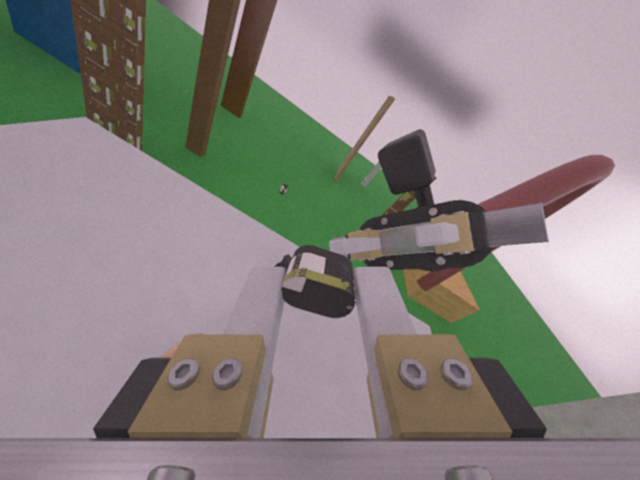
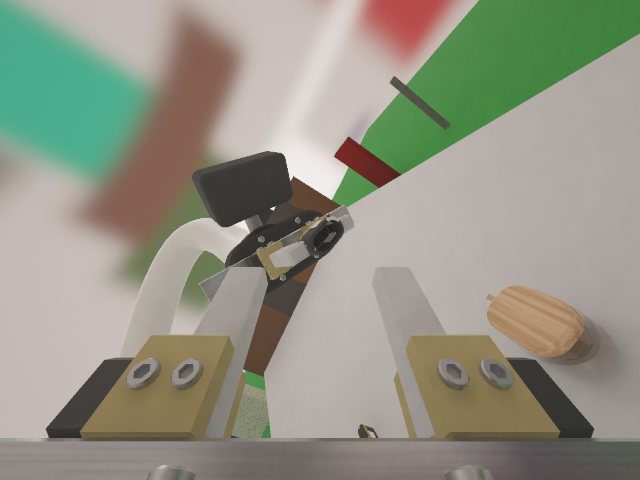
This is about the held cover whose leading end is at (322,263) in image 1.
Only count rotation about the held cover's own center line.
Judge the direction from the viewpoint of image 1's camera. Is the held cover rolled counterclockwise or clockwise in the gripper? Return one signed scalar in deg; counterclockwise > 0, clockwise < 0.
-17.6
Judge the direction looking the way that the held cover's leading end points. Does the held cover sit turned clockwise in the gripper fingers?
yes
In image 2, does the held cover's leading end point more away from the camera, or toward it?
toward
